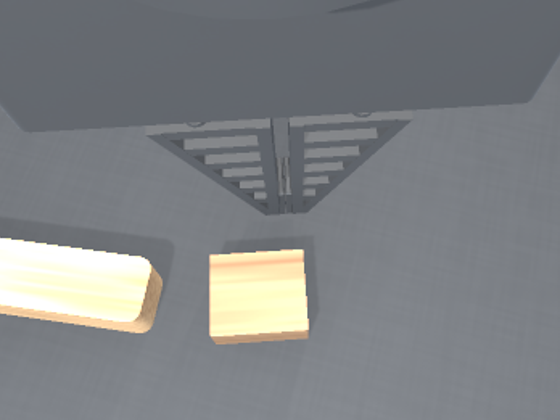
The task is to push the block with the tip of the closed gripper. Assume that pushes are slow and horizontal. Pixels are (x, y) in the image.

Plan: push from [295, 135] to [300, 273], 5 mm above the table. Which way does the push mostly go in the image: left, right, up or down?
down

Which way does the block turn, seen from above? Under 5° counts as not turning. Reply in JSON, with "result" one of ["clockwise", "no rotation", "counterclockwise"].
{"result": "clockwise"}
